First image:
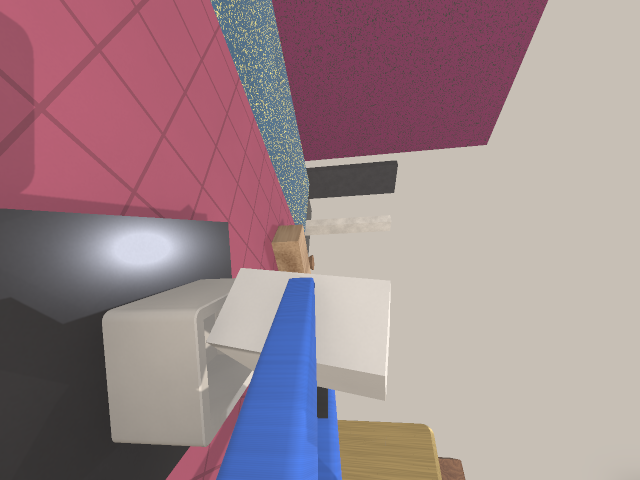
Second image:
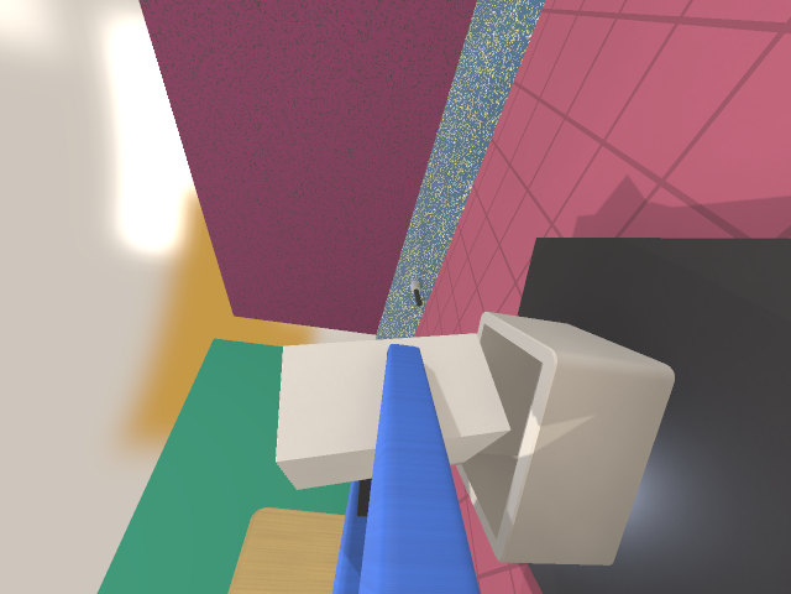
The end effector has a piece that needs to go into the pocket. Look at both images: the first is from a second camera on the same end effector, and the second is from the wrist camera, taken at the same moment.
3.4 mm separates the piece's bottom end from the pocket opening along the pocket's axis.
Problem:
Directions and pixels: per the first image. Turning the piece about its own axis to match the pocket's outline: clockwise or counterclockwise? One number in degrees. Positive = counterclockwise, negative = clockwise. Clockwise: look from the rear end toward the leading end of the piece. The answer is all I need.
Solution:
41
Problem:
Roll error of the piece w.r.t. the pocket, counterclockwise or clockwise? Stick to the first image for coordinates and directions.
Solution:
Clockwise
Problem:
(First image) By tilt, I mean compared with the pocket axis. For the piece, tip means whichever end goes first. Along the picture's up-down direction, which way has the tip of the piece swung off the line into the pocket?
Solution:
Upward
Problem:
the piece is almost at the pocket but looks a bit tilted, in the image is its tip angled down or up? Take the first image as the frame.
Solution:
its tip is angled up.
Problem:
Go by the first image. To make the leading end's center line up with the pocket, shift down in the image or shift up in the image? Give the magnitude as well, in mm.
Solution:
Down, 5 mm
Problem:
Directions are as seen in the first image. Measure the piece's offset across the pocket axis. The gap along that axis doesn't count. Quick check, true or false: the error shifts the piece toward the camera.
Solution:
True
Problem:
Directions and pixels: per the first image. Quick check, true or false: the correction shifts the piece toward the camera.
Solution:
False
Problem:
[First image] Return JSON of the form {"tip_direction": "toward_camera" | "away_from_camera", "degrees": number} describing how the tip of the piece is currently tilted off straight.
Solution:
{"tip_direction": "away_from_camera", "degrees": 7}
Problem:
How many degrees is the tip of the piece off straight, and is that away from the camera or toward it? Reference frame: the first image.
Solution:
7°, away from the camera
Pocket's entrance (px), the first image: (240, 341)
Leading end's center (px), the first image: (249, 324)
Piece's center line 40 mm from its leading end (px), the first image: (370, 343)
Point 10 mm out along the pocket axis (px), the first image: (269, 341)
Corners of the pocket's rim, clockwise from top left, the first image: (203, 319), (259, 285), (263, 354), (211, 429)
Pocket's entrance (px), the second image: (489, 416)
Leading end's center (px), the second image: (468, 403)
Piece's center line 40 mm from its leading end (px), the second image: (311, 421)
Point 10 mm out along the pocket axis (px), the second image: (451, 413)
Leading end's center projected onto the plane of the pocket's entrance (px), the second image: (480, 405)
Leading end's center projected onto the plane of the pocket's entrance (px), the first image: (239, 324)
